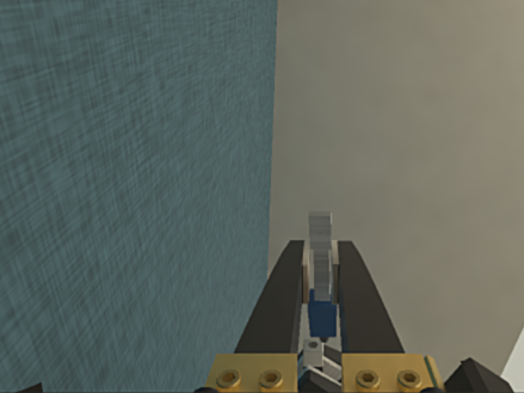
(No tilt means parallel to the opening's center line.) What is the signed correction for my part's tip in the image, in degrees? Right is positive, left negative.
-2°

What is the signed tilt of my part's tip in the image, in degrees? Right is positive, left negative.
2°

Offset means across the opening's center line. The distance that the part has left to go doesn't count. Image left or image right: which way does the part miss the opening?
Image right

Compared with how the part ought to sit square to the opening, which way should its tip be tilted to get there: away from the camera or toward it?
Toward it

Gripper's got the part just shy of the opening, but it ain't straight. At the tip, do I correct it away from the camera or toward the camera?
Toward

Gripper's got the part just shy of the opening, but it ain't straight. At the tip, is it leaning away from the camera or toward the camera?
Away
